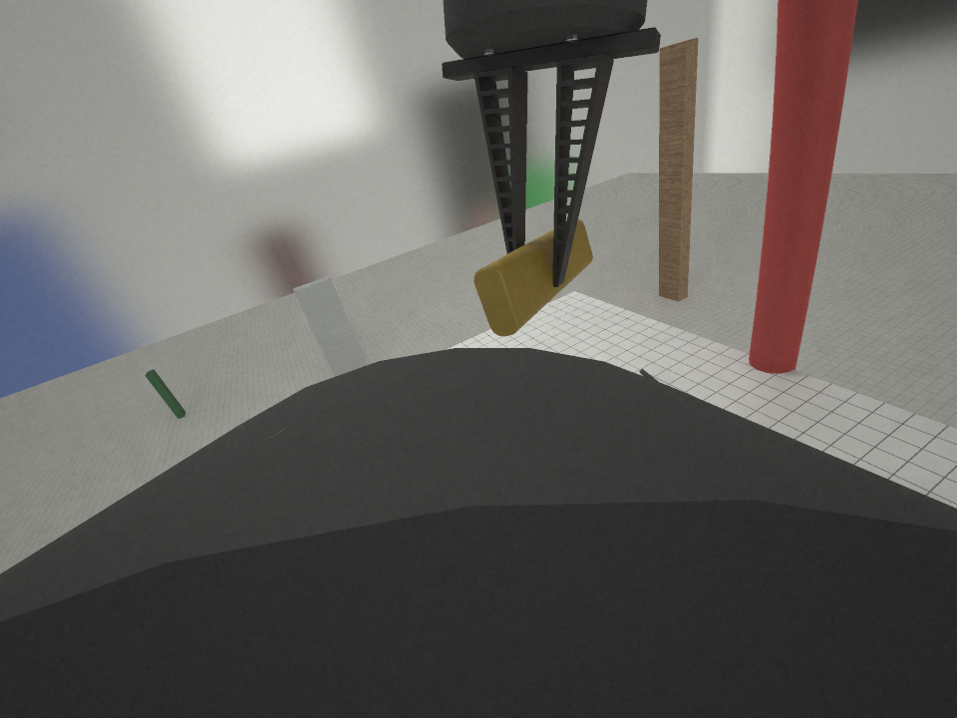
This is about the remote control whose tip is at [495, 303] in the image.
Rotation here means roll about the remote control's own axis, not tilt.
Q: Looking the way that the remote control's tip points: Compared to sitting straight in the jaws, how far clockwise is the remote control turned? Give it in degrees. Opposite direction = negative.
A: 20
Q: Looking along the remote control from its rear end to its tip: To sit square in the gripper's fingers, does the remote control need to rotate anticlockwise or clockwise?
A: Anticlockwise
